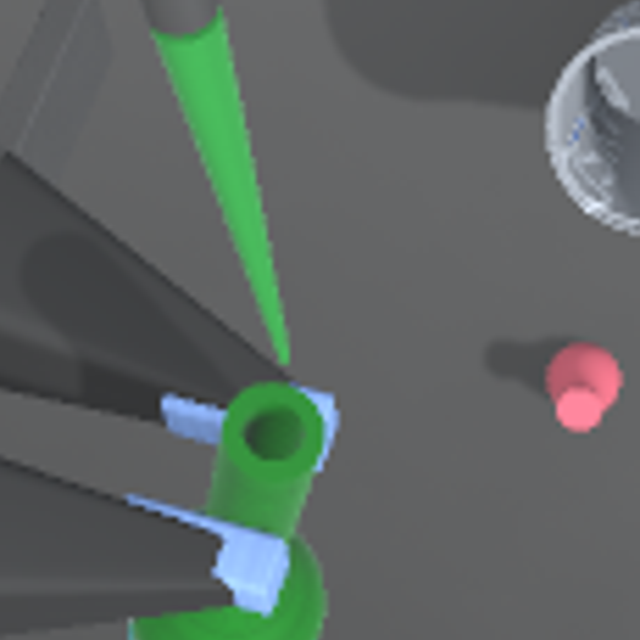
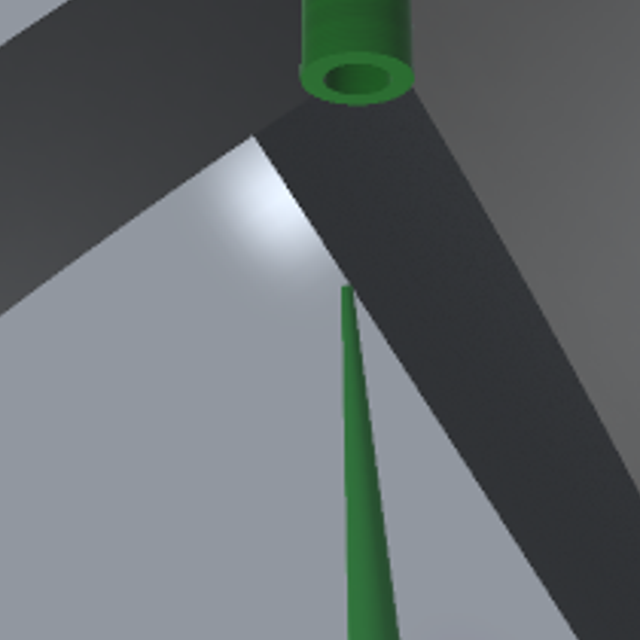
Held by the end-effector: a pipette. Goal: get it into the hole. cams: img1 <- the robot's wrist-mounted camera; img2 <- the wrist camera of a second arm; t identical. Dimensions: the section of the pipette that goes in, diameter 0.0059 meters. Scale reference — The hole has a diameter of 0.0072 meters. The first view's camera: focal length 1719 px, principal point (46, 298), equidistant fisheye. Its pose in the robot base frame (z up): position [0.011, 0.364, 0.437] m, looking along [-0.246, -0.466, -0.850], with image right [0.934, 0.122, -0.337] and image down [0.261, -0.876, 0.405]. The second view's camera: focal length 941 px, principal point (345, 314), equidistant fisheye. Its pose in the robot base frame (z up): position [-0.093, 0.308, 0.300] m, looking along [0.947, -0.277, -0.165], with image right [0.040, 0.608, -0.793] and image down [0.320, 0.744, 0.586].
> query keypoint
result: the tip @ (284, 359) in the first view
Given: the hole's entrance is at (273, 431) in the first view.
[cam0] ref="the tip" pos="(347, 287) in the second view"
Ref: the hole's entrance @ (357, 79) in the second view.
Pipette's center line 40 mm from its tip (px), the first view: (211, 105)
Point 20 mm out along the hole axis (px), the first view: (292, 363)
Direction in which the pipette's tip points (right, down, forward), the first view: [0.26, 0.55, 0.79]
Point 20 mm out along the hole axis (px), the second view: (358, 260)
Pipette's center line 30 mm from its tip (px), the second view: (370, 594)
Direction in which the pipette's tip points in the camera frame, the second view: [-0.06, -0.86, 0.50]
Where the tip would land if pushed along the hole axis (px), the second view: (346, 76)
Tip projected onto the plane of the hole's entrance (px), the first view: (264, 438)
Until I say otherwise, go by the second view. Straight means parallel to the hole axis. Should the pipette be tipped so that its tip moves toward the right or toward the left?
Its tip should move toward the right.
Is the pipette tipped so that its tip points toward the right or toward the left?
Its tip points toward the left.
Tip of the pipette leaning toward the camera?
No
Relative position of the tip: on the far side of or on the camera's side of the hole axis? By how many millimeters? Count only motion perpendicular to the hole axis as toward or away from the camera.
Camera's side, 0.7 mm
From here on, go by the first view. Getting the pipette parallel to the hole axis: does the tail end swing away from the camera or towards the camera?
Towards
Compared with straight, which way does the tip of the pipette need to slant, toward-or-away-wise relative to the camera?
Away from the camera
